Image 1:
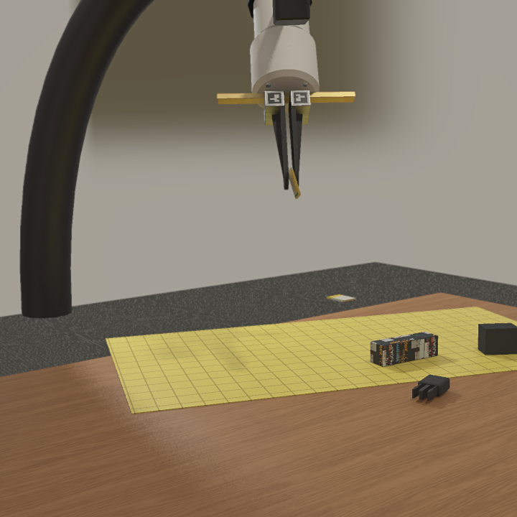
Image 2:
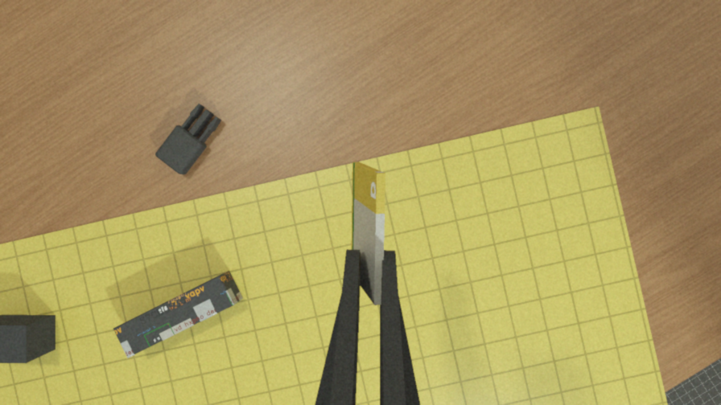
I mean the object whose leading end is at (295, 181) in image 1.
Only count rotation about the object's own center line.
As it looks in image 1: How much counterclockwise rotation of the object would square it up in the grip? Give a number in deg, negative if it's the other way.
-16

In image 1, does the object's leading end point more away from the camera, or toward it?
Toward

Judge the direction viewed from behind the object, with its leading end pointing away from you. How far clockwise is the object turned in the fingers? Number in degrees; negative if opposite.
16
